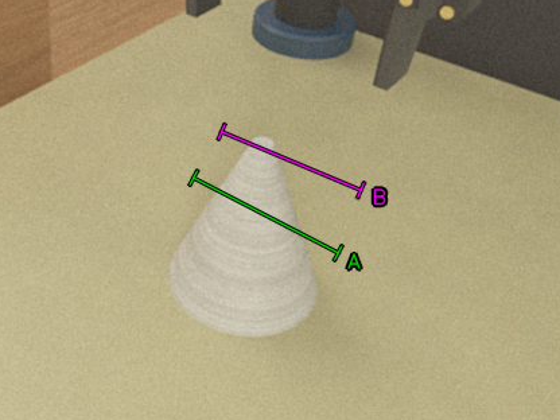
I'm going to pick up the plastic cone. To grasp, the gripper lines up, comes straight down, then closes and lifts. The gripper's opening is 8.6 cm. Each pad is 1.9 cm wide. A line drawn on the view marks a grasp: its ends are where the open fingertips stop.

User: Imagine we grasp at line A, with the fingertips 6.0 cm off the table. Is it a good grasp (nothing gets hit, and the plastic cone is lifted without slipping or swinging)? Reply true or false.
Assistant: true
